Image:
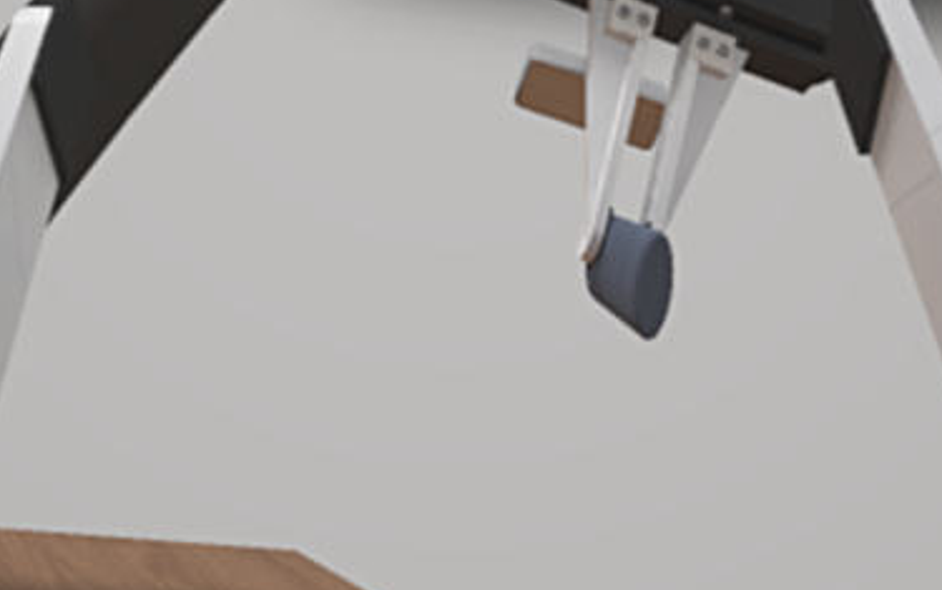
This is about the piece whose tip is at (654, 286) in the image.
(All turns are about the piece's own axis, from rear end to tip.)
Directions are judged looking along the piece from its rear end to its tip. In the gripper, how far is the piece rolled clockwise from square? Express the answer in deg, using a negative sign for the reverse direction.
12
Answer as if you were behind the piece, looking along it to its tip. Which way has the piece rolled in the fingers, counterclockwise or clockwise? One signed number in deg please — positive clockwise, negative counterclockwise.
12
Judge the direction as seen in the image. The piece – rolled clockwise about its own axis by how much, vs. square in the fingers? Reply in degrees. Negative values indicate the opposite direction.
-12
